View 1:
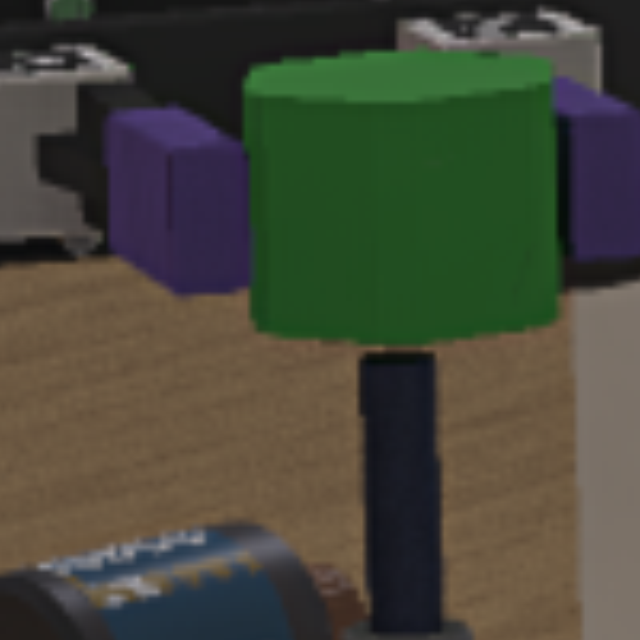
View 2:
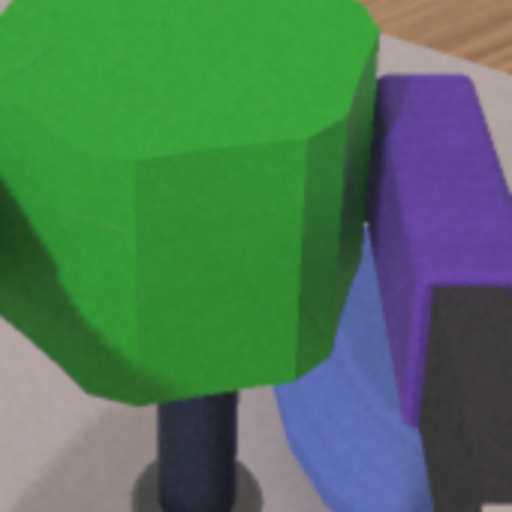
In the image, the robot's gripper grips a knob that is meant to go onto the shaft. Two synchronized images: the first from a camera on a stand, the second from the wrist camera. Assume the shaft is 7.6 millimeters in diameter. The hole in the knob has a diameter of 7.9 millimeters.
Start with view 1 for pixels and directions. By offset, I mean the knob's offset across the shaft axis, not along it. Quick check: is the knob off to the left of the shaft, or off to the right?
It's off to the right.
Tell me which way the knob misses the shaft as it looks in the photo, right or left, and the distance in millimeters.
Right, 1.1 millimeters
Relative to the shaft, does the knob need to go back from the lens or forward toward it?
Forward toward the lens, 3.0 mm.
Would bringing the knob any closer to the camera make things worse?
No
